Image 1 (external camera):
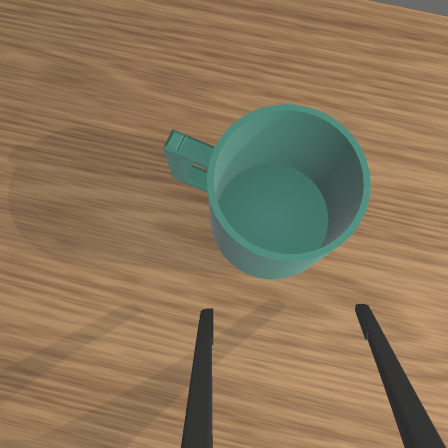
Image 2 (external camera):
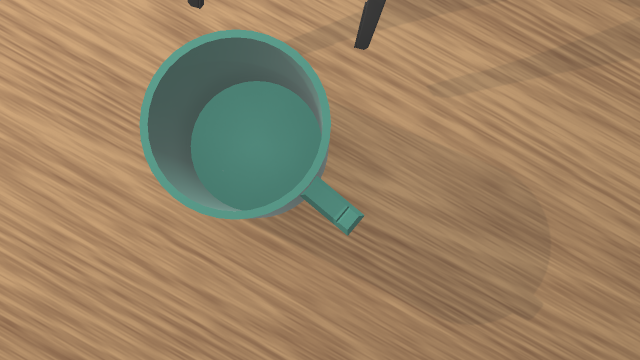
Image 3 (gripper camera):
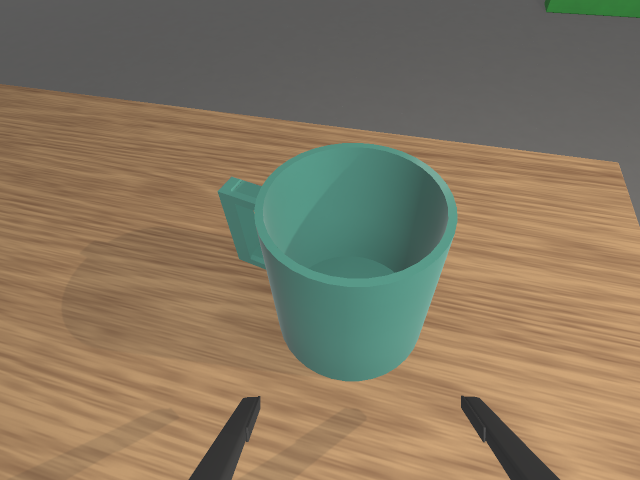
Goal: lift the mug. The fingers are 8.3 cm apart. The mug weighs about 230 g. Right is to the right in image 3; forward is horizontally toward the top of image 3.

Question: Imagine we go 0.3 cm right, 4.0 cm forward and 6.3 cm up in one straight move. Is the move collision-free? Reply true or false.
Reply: true
